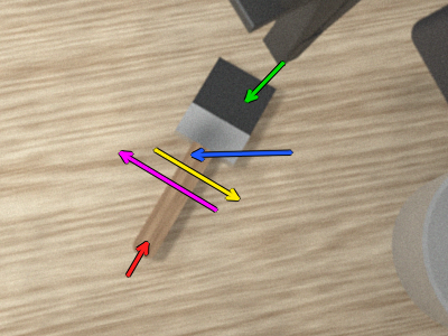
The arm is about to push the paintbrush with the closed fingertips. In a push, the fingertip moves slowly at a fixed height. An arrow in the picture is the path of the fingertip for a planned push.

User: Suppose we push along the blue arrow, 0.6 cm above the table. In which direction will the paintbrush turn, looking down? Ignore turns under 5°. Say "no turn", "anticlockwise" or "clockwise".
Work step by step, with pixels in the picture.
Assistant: The push goes from (290, 152) to (193, 154).
In the picture, it goes mostly left.
The center of mass is at (205, 143).
The push's line passes below the center of mass.
Pushing left, below the center of mass, turns it clockwise.
Answer: clockwise
